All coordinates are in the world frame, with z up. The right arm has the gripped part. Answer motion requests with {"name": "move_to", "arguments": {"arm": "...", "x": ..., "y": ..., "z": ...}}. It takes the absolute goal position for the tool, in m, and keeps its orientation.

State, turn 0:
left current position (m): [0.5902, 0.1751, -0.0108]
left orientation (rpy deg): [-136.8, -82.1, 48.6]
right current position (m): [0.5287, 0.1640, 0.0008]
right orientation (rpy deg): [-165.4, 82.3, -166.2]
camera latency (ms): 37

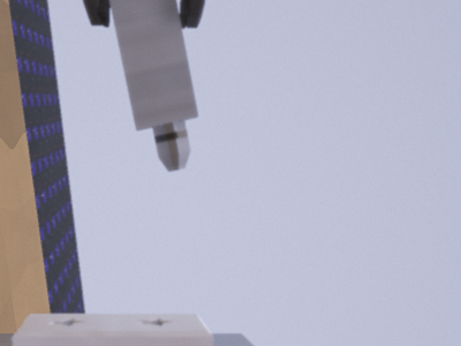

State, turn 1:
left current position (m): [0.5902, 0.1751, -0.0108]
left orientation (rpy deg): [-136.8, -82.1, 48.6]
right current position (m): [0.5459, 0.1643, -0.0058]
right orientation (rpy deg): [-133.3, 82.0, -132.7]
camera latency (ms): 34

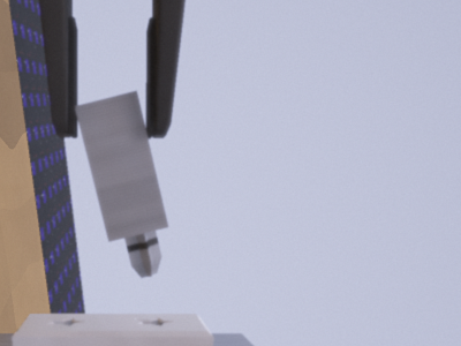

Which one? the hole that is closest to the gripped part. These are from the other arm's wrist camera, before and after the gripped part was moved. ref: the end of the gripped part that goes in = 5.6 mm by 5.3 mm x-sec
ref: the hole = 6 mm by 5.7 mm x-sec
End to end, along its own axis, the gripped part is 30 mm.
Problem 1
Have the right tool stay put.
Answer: {"name": "move_to", "arguments": {"arm": "right", "x": 0.5459, "y": 0.1643, "z": -0.0058}}

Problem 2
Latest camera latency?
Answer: 34 ms
